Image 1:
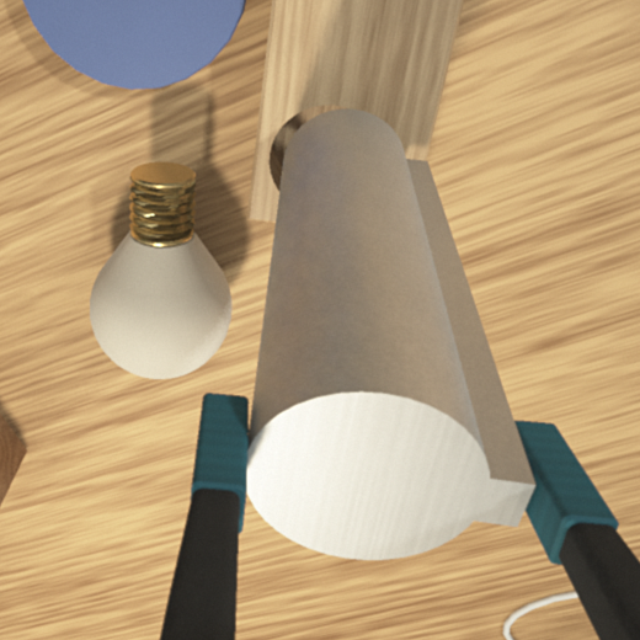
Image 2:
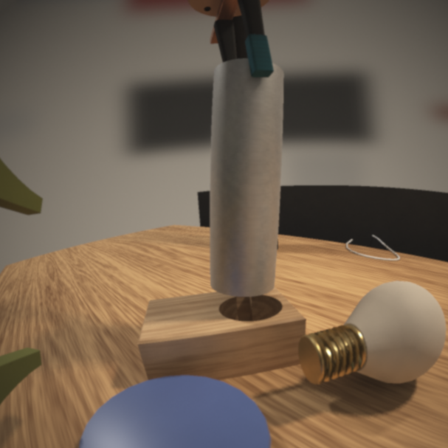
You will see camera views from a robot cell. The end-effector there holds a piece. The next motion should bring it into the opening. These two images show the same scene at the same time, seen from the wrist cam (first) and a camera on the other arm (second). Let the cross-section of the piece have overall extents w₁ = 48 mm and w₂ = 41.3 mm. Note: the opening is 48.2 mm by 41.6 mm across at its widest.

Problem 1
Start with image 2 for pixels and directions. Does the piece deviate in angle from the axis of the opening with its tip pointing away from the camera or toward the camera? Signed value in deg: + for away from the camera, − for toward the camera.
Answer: 1

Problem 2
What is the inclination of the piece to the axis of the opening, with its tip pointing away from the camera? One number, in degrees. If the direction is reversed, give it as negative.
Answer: 1

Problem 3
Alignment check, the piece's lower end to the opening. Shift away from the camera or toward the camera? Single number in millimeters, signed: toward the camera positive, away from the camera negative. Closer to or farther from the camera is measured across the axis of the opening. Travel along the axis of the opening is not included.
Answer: 3.9

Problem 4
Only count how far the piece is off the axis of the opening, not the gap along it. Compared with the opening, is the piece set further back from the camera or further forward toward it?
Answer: Further back

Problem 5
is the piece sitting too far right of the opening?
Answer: no

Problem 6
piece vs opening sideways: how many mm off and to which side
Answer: 4.5 mm, left

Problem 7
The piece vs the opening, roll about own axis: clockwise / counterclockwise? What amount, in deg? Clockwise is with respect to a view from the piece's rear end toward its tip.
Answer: Counterclockwise, 1°
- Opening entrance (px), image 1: (326, 161)
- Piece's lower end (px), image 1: (343, 166)
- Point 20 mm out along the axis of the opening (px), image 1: (329, 180)
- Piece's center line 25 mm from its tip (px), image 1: (345, 199)
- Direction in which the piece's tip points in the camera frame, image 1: [0.13, -0.50, 0.86]
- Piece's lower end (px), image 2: (242, 283)
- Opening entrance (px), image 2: (250, 306)
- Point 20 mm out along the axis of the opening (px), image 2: (249, 277)
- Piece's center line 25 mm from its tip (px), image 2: (243, 245)
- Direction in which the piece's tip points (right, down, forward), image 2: [-0.03, 0.93, 0.36]
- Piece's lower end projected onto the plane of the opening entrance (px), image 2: (243, 304)
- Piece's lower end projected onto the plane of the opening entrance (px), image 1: (340, 153)
